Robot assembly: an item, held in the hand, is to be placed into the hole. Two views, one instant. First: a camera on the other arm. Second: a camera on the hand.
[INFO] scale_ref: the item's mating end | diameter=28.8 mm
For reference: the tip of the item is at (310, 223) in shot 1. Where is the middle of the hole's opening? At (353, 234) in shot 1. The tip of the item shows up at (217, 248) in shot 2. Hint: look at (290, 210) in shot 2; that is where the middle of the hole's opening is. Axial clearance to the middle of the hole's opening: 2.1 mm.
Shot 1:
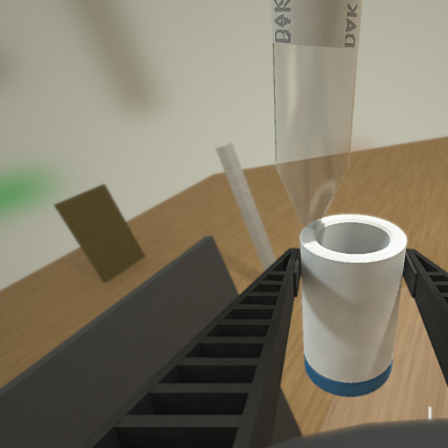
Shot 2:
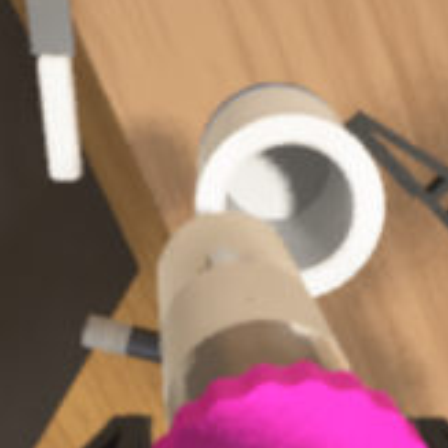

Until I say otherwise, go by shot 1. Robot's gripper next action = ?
Tilt the item's tail end 3° left and 2° away from the camera, pivoting on its tip. Move the item 17.9 mm right and 5.8 mm toward the camera. Then guide it straight in.
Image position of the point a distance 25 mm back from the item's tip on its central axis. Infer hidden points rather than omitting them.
(312, 166)
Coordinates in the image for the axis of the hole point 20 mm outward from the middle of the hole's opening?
(355, 188)
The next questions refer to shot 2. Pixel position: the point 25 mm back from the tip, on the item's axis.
(225, 276)
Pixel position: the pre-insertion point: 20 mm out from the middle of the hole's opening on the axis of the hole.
(296, 230)
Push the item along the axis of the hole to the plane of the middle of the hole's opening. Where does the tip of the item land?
(217, 245)
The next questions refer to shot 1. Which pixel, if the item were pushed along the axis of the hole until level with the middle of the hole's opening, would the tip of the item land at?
(310, 228)
